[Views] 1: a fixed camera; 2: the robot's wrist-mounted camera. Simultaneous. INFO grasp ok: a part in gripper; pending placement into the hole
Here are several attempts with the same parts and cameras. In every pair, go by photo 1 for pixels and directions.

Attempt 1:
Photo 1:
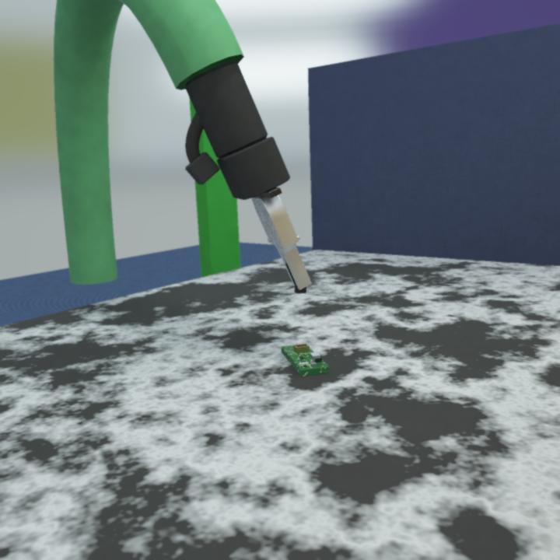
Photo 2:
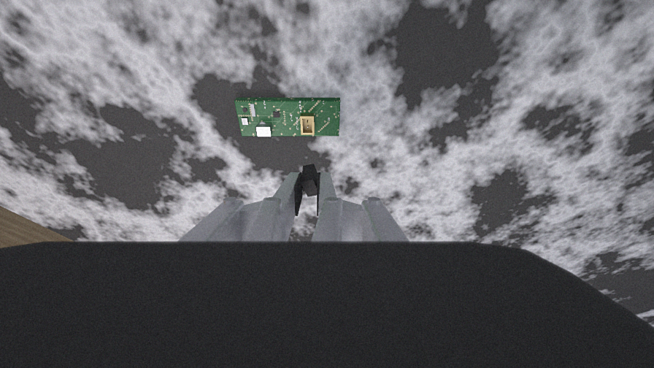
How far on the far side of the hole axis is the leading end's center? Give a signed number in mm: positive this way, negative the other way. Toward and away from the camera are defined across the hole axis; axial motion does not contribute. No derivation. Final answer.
+6

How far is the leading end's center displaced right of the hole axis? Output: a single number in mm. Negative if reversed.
0

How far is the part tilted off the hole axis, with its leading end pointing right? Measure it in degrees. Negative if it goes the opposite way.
-8

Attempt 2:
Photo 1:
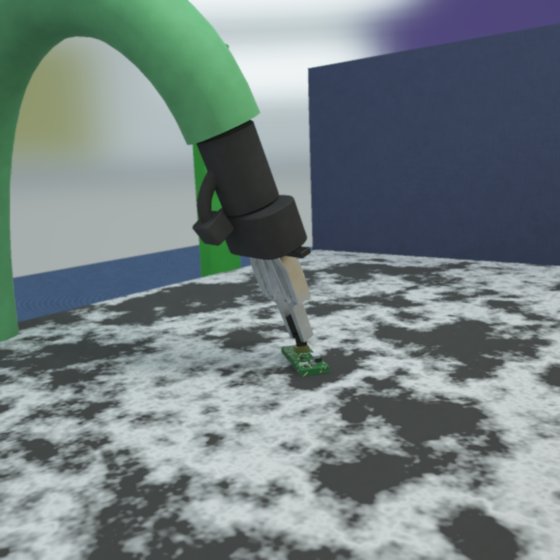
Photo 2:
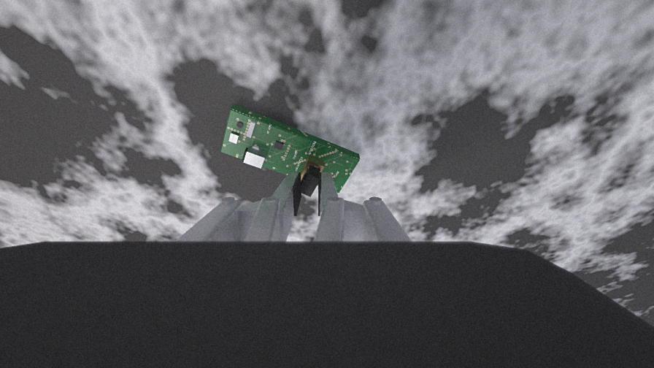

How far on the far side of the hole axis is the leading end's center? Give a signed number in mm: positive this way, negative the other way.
0

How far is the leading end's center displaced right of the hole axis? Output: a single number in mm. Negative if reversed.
0

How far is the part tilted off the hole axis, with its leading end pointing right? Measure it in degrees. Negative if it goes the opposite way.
+6

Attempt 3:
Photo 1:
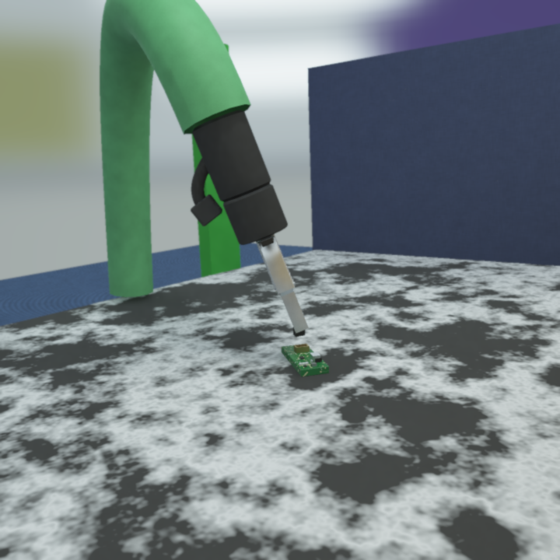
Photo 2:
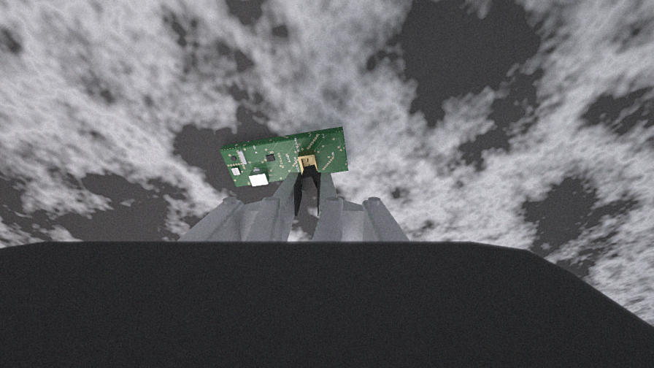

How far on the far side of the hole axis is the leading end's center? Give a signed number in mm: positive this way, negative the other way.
+3

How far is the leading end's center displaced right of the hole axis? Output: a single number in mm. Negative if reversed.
-2

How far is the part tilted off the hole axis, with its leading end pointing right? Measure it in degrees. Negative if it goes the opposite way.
-1

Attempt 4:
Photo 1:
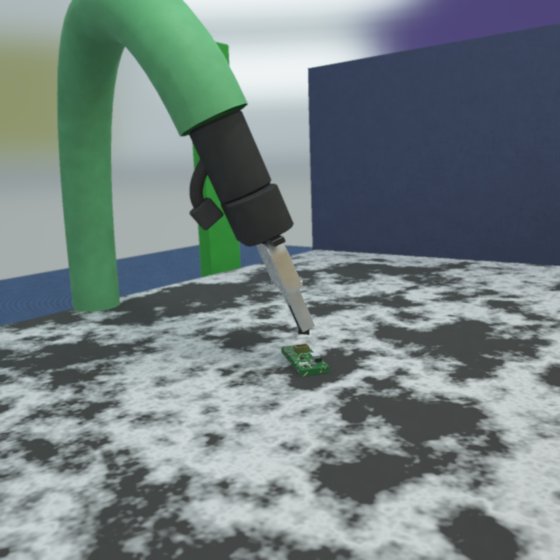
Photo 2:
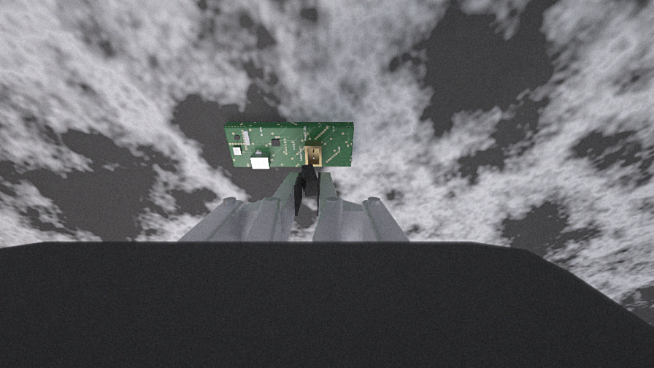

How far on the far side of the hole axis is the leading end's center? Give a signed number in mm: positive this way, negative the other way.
-3

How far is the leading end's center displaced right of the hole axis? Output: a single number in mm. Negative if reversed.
+3

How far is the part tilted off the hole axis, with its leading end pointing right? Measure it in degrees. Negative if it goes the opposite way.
-7

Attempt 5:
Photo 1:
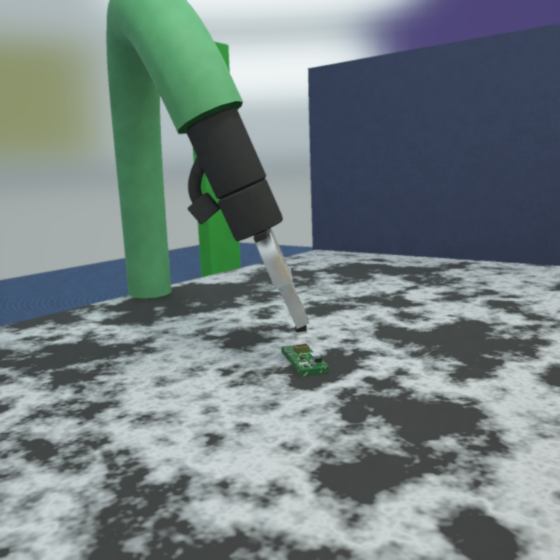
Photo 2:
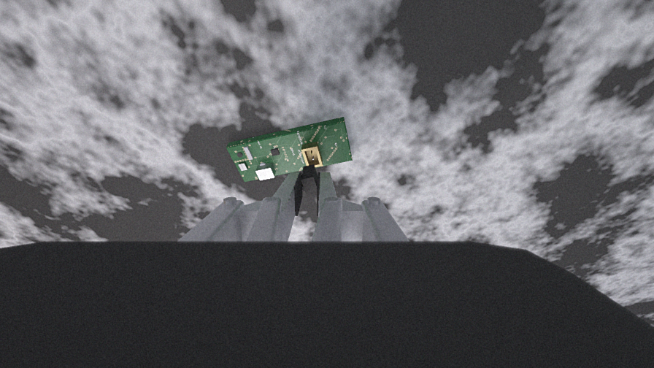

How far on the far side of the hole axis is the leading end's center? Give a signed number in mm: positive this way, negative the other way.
0

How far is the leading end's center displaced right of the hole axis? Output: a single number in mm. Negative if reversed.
0

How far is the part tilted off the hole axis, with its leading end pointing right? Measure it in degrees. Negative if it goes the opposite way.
0

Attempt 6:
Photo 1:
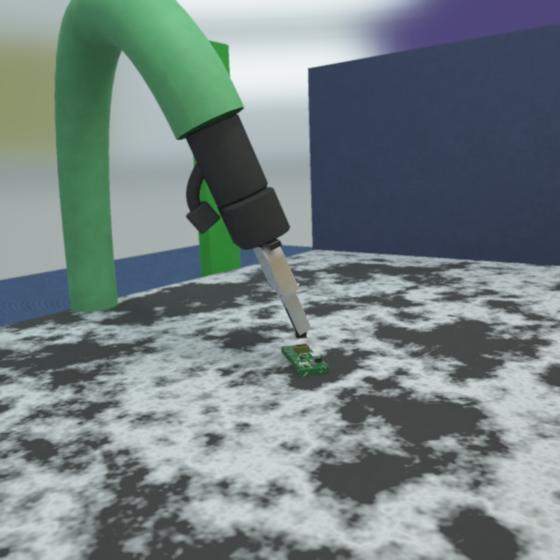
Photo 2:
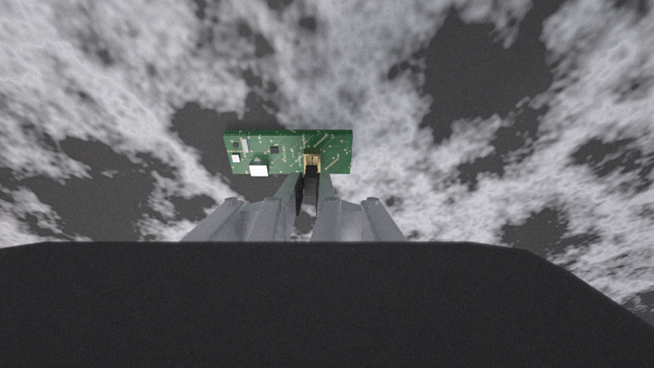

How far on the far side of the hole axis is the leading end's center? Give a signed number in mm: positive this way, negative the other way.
0

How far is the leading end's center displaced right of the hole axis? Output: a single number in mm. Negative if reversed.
0

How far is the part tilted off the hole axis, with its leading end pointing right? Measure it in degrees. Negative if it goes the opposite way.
0
